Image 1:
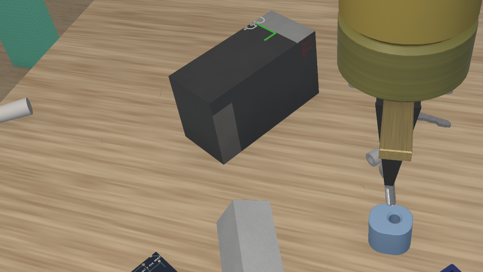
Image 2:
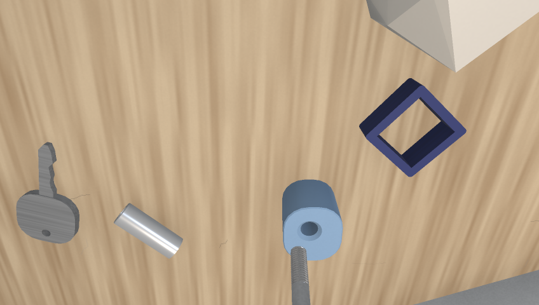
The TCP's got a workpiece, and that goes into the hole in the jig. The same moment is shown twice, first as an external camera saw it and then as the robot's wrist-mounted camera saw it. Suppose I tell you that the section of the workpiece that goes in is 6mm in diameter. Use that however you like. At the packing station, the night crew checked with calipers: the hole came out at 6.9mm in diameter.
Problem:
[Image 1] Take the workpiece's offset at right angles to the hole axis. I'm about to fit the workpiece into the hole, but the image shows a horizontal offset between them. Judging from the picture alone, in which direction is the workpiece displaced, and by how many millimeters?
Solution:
Left, 2.8 mm.
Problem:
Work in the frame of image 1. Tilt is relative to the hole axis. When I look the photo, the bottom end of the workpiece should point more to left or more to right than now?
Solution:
left
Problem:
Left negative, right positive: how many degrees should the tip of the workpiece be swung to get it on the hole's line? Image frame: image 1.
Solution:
-5°
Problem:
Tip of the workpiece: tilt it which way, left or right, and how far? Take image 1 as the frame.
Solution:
5° to the left
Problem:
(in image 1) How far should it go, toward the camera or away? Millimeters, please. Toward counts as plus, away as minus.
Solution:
+4.9 mm
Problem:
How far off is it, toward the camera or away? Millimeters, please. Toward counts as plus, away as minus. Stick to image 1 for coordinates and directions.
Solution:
-4.9 mm
